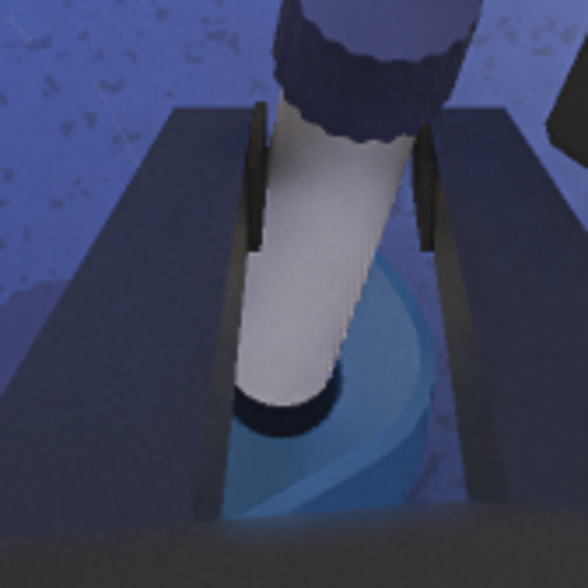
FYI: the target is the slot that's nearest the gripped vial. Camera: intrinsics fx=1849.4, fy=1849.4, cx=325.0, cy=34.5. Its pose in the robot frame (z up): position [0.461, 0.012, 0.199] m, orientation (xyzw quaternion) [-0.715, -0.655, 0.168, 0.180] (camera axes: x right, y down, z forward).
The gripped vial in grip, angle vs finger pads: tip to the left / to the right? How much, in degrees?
8 deg left
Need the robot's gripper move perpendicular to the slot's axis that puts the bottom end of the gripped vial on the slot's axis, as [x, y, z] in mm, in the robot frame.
[0.2, 0.1, 0.0]
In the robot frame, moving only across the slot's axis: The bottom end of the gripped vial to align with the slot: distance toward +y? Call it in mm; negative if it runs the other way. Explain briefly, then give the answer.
Move to the right ≈ 0.1 mm, along [-0.01, 1.00, 0.00]
Move further from the camera ≈ -0.2 mm, along [-1.00, -0.01, 0.00]
y: 0.1 × 1.0 + -0.2 × -0.01 = 0.1 mm
=> 0.1
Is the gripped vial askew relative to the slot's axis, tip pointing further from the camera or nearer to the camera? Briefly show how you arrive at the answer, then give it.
If it were straight, the gripped vial would be seen about 19° from end-on
It's seen about 24° from end-on
Its rear end leans 24 - 19 = 5° further from the camera, so its tip points nearer to the camera
=> nearer
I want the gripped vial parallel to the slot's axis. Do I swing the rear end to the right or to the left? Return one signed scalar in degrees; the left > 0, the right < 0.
9
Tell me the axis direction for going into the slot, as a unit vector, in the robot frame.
[0.00, 0.00, -1.00]
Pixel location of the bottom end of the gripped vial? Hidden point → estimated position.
(278, 356)
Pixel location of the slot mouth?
(281, 378)
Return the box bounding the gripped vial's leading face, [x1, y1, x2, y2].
[228, 310, 328, 404]
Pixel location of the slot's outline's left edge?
(222, 383)
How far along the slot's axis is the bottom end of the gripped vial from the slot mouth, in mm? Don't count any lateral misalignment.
5.8 mm
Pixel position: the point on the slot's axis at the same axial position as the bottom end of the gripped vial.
(279, 359)
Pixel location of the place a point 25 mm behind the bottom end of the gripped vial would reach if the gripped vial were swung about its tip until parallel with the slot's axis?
(270, 258)
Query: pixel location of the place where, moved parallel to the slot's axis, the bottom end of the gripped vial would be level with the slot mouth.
(280, 376)
